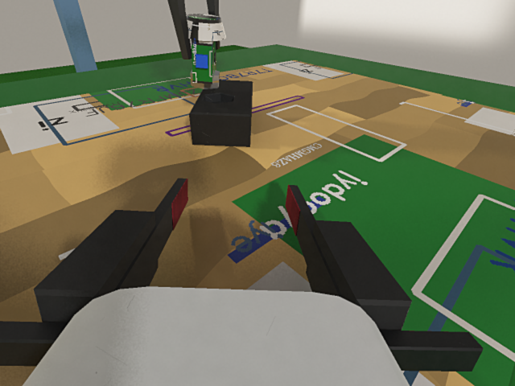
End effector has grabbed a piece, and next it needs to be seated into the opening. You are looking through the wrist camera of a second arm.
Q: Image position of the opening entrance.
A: [218, 97]
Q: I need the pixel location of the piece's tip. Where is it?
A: [205, 85]
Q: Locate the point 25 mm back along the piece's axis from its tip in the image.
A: [205, 55]
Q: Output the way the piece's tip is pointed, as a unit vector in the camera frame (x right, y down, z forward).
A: [-0.10, 0.80, 0.60]
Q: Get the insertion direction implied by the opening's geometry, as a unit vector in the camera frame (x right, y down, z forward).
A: [-0.04, 0.80, 0.59]
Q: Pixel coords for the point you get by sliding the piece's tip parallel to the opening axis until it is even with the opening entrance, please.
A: [206, 97]
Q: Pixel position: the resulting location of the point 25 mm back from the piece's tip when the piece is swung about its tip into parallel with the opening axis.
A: [203, 55]
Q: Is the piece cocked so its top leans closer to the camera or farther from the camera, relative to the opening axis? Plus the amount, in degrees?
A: 1 degree closer
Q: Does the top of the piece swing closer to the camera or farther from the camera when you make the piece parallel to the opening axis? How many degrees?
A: 1 degree farther
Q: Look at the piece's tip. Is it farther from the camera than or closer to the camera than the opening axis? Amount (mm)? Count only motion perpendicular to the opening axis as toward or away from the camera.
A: Hard to tell from this view: probably between 5.0 mm closer and 8.0 mm farther. I'd look again from closer, or from another side.
